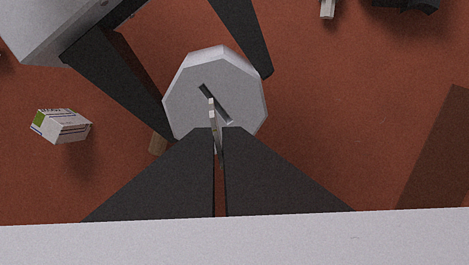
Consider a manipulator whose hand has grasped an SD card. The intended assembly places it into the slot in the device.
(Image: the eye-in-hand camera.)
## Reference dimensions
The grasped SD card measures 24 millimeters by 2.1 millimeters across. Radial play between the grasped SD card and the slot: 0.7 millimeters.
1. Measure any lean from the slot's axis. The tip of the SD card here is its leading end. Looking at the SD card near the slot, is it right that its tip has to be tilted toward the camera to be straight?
Yes
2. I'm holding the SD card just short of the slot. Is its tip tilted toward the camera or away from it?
Away from the camera.
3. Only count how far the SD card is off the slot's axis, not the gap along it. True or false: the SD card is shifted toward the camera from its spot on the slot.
False
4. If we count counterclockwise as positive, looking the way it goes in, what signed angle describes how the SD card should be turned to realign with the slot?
26°
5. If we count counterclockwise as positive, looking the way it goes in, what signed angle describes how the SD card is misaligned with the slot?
-26°
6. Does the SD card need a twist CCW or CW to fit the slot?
It needs a 26° twist CCW.
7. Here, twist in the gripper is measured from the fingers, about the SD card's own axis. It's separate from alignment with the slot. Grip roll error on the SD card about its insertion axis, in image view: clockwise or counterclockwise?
counterclockwise
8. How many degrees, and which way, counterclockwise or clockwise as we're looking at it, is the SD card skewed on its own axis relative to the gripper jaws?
10 degrees counterclockwise
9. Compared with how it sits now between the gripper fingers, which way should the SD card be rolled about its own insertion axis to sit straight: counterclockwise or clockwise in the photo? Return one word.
clockwise
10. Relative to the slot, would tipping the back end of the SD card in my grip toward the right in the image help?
No
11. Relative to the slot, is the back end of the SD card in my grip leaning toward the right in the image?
Yes
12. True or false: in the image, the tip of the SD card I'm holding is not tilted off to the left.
False
